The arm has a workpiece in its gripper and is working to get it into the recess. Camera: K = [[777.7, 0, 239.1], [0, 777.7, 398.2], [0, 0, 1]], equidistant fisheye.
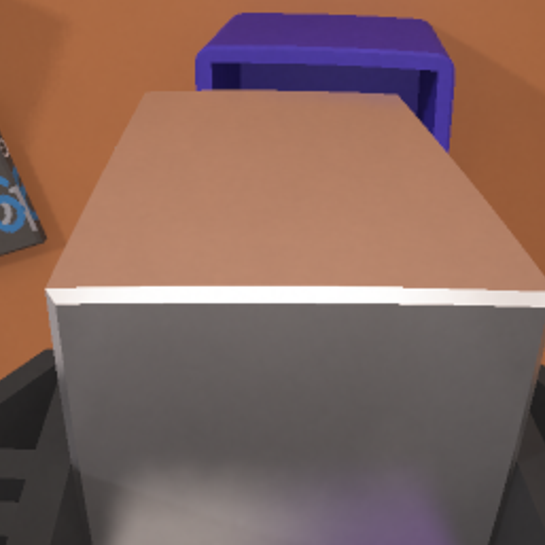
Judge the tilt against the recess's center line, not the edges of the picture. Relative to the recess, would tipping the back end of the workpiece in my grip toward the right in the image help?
No

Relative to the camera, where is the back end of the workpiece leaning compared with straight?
Toward the camera

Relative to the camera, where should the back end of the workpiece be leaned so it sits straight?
Away from the camera

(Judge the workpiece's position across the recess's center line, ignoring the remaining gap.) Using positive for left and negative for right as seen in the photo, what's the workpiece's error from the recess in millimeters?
+5 mm

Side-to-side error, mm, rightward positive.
-5 mm
